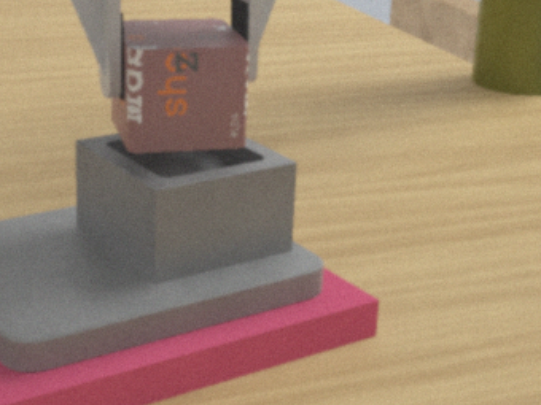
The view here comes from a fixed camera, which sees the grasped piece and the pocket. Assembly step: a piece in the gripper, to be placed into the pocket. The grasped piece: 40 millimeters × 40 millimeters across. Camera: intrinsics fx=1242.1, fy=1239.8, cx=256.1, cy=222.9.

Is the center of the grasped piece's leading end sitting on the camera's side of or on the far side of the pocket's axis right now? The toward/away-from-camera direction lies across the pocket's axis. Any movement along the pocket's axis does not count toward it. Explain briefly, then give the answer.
Lower end at (176, 131), pocket at (184, 150)
Gap along the axis ≈ 5.5 mm
Pushed straight in, it lands at (176, 146)
Its miss has a component of 3.6 px away from the camera
Scale that way ≈ 0.94 px/mm
Offset = 3.6 / 0.94 = 3.8 mm
=> Far side

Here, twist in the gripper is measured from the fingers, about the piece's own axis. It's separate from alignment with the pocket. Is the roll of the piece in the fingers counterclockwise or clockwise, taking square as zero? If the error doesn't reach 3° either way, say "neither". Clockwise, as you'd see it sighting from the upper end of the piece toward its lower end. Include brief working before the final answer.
Across its lower end, its midline runs from (119, 134) to (232, 129)
Square in the fingers, that would run from (121, 136) to (230, 127)
So it's rolled about 8° clockwise
=> Clockwise

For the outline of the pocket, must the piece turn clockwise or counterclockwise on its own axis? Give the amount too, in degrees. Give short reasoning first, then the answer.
Across its lower end, its midline runs from (119, 134) to (232, 129)
Matched to the pocket, that would run from (125, 140) to (225, 123)
So it's rolled about 19° clockwise
=> 19° counterclockwise

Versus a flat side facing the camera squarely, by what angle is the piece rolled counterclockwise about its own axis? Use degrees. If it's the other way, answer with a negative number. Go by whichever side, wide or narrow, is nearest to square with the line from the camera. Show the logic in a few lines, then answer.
Across its lower end, its midline runs from (119, 134) to (232, 129)
Square to the camera, that would run from (118, 130) to (234, 133)
So it's rolled about 12° counterclockwise
=> +12

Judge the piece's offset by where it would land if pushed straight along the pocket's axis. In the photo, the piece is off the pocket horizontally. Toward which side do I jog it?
The right side

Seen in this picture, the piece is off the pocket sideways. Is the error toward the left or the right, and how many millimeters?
Toward the left, 2.9 mm

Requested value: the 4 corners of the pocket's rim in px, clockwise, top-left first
(102, 142), (203, 125), (269, 159), (163, 179)

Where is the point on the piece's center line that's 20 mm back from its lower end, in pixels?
(177, 75)

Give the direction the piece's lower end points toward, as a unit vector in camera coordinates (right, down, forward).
[-0.04, 0.92, 0.38]

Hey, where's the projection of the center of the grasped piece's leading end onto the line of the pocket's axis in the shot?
(185, 135)

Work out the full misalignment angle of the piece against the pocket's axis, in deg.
0
